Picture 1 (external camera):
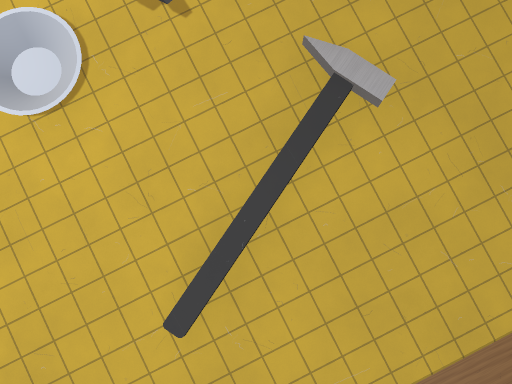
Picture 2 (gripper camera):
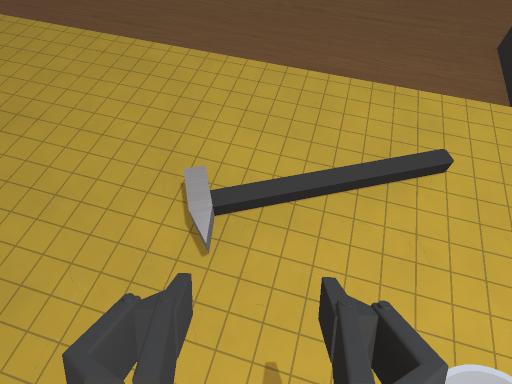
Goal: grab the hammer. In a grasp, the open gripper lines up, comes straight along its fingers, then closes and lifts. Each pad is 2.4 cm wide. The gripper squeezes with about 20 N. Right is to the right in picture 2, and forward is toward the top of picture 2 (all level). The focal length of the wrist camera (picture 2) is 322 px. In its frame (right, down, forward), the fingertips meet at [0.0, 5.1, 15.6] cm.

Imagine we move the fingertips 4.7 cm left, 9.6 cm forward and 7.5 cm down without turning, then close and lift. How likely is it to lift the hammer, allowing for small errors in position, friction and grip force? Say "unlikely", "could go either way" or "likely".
could go either way
